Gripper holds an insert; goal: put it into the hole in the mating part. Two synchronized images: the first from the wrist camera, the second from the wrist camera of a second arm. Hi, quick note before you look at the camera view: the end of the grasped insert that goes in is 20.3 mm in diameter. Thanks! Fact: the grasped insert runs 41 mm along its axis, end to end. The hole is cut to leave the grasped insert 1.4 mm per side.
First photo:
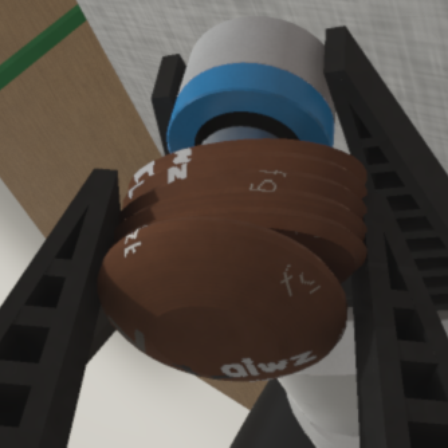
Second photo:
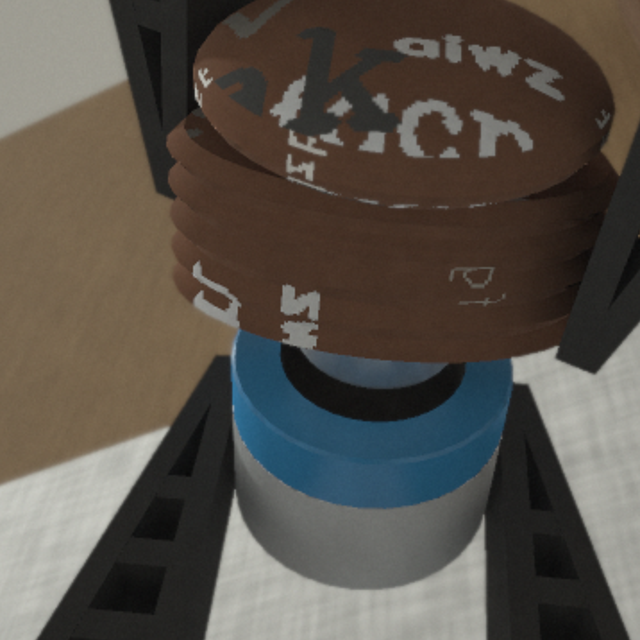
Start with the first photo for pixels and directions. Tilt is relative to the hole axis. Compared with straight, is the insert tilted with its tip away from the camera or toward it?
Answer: It's tilted with its tip away from the camera.
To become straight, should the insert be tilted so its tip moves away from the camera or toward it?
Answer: It should be tilted so its tip moves toward the camera.
